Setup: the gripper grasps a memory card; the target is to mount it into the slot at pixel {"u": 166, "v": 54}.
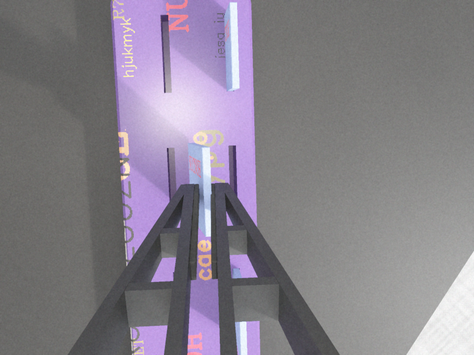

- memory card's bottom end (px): (192, 179)
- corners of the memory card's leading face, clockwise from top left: (187, 143), (194, 142), (197, 215), (191, 215)
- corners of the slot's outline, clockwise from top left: (160, 14), (168, 14), (171, 92), (164, 93)
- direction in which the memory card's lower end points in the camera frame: [-0.21, -0.10, 0.97]
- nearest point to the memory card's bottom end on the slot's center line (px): (165, 53)
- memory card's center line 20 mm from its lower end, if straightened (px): (193, 189)
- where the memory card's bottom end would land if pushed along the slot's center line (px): (192, 178)
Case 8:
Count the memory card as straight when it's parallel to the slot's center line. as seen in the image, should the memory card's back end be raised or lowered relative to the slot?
it should be lowered.
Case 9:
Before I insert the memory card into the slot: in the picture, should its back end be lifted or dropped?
Dropped
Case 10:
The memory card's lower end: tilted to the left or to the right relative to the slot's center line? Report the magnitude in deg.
left, 6.7°
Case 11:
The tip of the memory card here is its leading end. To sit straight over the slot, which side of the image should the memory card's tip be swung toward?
Right
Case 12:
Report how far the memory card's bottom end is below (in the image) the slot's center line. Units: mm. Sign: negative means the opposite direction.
40.2
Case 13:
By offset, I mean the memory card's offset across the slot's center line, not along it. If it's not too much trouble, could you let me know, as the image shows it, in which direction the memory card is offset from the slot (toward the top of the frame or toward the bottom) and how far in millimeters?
Toward the bottom of the frame, 40.2 mm
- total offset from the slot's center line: 41.0 mm
